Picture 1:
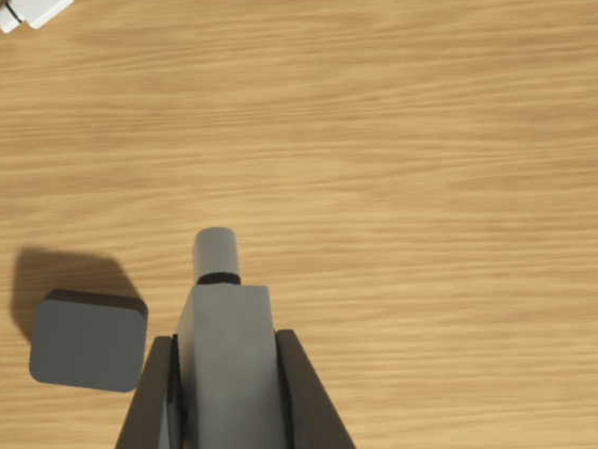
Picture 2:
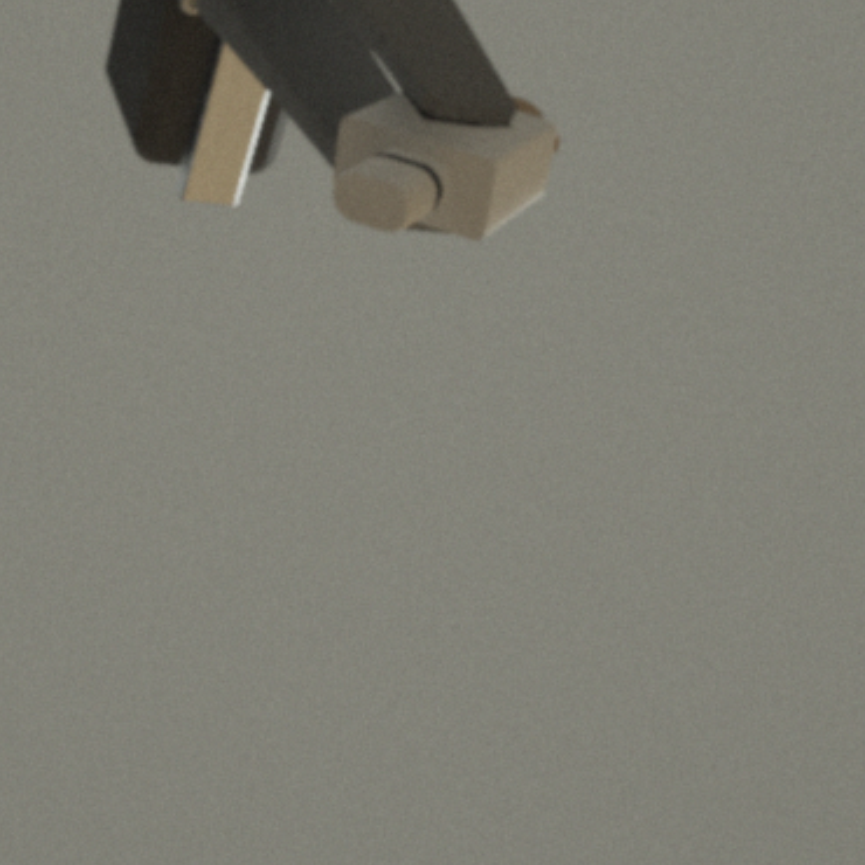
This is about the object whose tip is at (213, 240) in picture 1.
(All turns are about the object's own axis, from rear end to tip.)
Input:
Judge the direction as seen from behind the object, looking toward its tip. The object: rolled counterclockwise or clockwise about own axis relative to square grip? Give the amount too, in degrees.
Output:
Clockwise, 11°
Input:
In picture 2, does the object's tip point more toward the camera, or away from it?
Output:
Toward
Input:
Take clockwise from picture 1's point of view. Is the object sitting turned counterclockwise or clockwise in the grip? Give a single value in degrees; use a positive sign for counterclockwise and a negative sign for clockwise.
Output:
-11
